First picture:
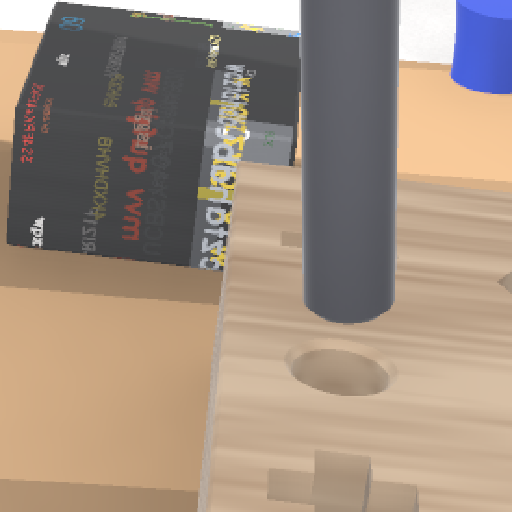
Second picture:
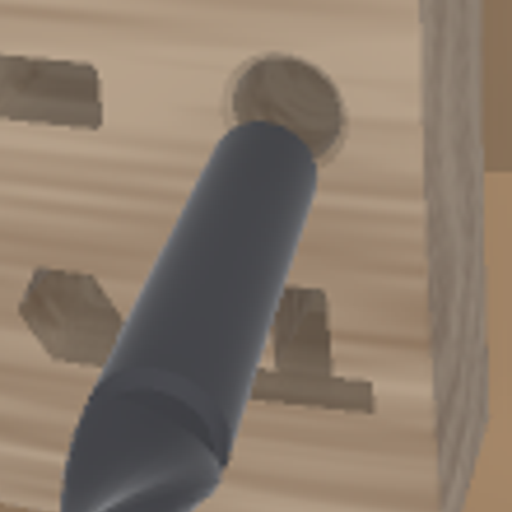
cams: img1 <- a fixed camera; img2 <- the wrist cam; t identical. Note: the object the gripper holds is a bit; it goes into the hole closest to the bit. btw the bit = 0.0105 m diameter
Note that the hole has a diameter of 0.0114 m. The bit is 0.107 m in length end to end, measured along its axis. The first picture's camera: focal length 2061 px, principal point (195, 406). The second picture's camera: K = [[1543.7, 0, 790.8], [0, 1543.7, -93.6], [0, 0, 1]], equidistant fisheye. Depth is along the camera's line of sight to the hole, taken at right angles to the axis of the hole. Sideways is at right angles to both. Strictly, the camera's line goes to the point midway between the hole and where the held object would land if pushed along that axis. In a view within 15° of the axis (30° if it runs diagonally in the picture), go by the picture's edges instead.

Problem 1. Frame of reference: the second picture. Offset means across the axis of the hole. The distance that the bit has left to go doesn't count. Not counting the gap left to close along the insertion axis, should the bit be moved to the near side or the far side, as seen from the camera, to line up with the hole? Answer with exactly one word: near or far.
near

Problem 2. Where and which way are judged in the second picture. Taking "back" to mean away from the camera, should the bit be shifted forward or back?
forward
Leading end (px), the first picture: (349, 305)
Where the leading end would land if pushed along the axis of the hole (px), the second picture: (285, 140)
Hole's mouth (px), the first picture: (341, 366)

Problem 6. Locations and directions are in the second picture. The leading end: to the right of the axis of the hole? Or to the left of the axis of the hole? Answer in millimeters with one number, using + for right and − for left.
2

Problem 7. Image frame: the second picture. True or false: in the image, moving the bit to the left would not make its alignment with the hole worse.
True
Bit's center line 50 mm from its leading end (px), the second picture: (147, 457)
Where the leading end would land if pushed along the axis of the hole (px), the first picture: (341, 355)
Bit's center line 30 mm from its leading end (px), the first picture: (349, 64)
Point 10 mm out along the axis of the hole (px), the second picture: (252, 157)
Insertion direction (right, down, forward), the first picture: [-0.11, 0.86, 0.51]

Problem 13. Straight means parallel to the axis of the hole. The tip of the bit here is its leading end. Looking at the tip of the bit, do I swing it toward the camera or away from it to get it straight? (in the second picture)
Toward

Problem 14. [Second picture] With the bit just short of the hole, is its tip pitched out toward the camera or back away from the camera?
Back away from the camera

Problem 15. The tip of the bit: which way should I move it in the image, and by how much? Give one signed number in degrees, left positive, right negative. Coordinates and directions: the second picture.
-5°

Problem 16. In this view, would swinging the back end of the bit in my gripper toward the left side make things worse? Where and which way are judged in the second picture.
No
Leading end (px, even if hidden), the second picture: (265, 168)
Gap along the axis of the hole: 7 mm
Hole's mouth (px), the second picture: (283, 115)

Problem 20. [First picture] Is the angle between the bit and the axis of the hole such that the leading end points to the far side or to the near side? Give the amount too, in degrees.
Far side, 3°
